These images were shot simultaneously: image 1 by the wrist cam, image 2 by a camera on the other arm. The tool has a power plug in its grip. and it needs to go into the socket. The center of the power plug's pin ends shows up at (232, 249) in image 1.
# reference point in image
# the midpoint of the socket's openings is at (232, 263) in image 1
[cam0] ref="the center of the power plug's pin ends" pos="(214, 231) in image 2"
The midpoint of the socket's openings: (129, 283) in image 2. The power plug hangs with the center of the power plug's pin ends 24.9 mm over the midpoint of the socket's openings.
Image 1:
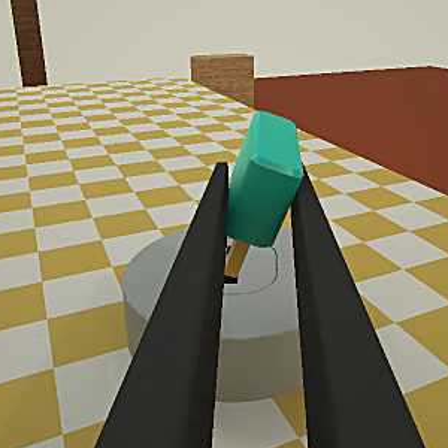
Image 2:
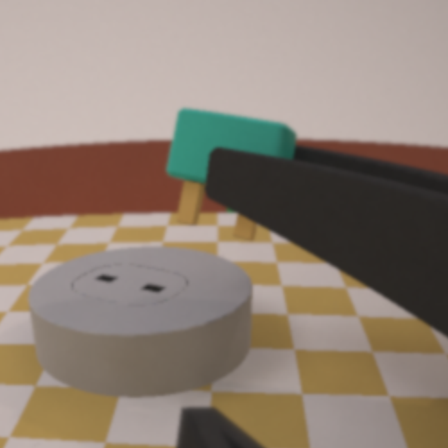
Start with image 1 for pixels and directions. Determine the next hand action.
Tilt the power plug's upper end 19° to the left and 7° away from the viewer, pivoting on its lower end. Shift the power plug 35.7 mm away from the viewer. Then push it straight in.

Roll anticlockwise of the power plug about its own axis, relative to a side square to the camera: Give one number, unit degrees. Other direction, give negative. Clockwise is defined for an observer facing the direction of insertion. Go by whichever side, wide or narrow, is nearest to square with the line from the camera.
8
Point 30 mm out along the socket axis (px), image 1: (230, 192)
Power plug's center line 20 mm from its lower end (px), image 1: (254, 196)
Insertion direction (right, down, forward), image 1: [0.00, 0.95, 0.31]
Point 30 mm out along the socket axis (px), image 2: (123, 207)
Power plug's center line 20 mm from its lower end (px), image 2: (226, 174)
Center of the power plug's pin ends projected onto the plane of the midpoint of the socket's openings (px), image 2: (215, 297)
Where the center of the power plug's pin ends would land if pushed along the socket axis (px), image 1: (233, 317)
